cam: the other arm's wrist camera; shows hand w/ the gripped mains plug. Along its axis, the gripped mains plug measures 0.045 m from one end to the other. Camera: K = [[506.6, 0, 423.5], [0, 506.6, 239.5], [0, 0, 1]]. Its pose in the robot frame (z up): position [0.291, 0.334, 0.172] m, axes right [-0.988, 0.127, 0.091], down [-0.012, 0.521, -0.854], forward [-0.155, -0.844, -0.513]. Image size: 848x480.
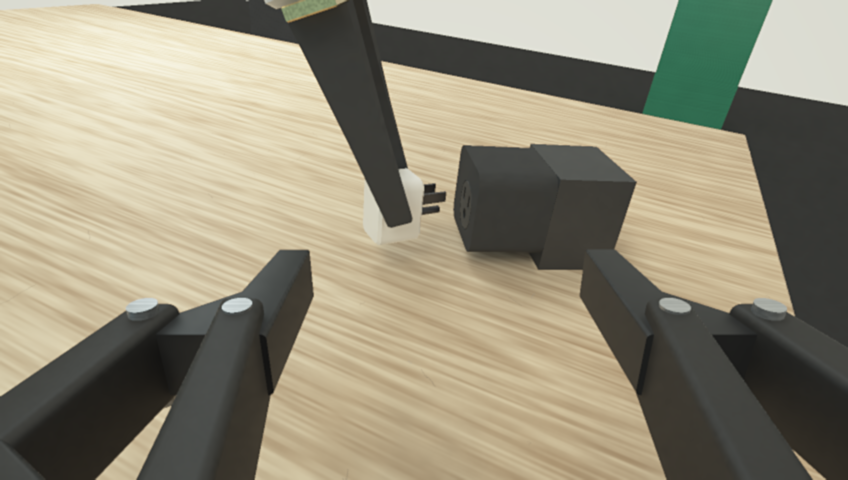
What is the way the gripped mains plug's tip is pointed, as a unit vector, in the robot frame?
[-0.94, -0.34, -0.02]

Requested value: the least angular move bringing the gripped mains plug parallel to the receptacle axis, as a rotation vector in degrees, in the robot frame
[0, 1, -20]

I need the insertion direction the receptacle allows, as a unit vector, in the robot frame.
[-1.00, 0.00, 0.00]

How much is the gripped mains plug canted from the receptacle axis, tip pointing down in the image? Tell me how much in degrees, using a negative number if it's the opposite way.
-8.2

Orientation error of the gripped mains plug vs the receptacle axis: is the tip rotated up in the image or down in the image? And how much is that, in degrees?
up, 8.2°

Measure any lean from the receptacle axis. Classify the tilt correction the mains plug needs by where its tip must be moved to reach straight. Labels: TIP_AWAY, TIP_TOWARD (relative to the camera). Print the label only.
TIP_TOWARD

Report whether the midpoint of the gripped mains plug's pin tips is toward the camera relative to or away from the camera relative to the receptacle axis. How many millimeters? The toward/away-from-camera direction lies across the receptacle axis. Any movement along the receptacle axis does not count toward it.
Unclear from this view: somewhere between 11 mm toward and 1 mm away. A closer look or another angle would help.

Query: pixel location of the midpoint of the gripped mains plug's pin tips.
(439, 200)

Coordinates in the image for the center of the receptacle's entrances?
(465, 204)

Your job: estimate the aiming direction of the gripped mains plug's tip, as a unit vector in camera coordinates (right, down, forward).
[0.88, -0.16, 0.44]

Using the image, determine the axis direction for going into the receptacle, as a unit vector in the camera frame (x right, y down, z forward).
[0.99, 0.01, 0.16]

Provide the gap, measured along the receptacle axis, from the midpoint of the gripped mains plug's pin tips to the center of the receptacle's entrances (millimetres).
17 mm

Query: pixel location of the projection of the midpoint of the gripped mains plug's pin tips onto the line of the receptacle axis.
(437, 204)

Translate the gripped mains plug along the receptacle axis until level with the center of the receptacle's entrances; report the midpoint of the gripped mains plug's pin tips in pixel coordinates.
(467, 200)
